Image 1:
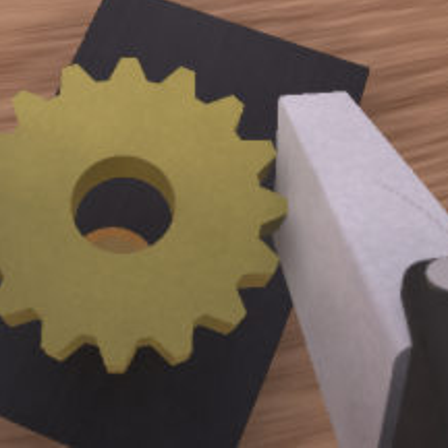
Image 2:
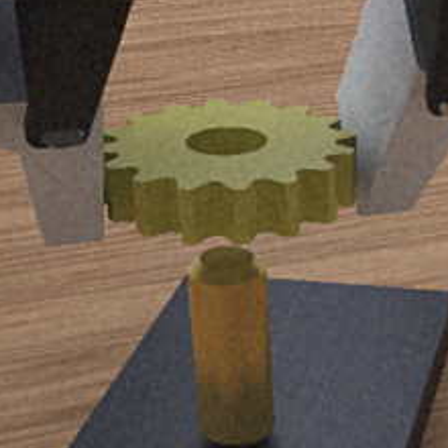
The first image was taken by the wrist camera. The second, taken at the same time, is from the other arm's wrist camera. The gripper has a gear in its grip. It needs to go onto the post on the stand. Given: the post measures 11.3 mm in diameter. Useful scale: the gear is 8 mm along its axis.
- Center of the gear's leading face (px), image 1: [123, 222]
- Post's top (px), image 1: [111, 266]
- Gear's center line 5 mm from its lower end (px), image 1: [123, 210]
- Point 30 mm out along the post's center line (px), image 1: [105, 199]
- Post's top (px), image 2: [226, 257]
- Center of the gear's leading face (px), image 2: [230, 193]
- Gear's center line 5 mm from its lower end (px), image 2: [228, 160]
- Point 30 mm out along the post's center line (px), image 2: [213, 52]
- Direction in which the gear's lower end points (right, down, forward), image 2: [-0.03, 0.87, 0.49]
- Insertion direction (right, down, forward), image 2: [-0.03, 0.87, 0.49]
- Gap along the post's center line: 8.3 mm
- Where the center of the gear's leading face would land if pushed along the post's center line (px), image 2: [233, 246]
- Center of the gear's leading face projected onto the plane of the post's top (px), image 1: [123, 239]
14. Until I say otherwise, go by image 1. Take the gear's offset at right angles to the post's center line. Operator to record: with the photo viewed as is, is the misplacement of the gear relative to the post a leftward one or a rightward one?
Rightward
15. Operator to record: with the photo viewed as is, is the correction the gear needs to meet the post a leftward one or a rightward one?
Leftward
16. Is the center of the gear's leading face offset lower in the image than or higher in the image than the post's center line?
Higher
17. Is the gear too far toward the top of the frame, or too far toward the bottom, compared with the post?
Too far toward the top
